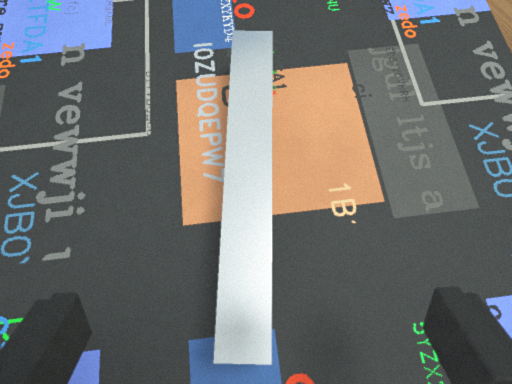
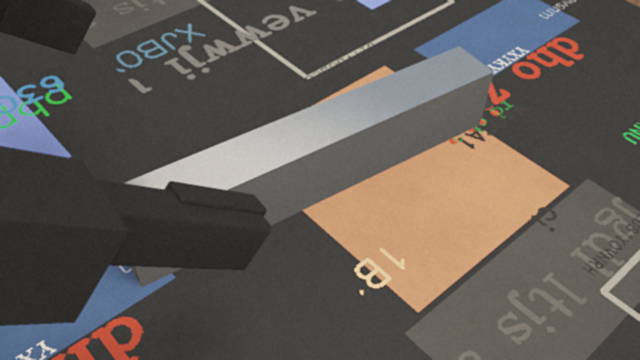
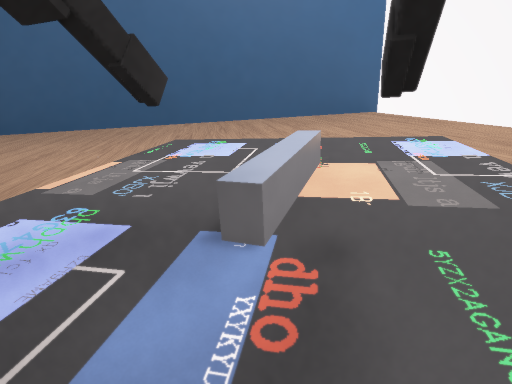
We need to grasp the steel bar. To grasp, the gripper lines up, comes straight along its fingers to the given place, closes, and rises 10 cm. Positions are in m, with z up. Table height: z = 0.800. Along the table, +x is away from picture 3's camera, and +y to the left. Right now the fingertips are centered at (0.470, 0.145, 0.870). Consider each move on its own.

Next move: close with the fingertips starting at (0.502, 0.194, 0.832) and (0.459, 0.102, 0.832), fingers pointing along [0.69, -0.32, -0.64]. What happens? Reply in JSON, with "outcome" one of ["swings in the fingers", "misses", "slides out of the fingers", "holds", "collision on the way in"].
{"outcome": "swings in the fingers"}

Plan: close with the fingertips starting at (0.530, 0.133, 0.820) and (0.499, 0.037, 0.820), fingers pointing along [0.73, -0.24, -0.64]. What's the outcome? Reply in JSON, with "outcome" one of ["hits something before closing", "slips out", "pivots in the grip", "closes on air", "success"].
{"outcome": "hits something before closing"}

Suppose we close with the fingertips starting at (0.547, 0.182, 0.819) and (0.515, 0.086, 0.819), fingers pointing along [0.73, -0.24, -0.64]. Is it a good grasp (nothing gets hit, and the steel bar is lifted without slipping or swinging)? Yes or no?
Yes

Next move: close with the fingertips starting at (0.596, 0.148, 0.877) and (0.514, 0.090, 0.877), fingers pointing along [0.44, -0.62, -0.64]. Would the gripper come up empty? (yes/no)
yes

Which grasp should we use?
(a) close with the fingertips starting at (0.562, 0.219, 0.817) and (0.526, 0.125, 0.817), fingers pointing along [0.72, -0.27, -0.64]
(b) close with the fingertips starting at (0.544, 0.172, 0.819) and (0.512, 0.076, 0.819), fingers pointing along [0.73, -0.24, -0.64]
(b)

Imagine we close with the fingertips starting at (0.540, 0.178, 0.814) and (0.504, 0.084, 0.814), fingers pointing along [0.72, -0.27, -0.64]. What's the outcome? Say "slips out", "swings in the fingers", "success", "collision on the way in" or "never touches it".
success

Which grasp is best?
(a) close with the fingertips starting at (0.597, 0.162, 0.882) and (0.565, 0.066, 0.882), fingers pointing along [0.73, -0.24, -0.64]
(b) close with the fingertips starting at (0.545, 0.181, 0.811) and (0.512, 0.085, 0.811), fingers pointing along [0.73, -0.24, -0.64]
(b)

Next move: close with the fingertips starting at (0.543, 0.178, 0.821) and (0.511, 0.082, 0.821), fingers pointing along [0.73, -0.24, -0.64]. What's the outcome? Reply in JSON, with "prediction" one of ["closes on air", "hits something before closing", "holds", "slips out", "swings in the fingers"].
{"prediction": "holds"}
